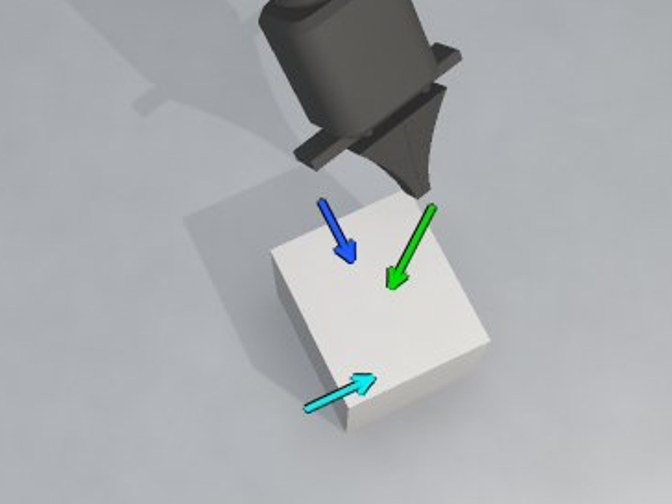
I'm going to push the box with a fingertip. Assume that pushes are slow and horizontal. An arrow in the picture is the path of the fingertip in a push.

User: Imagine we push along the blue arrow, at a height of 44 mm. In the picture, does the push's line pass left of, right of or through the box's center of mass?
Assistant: Through it

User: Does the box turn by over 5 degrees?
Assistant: No
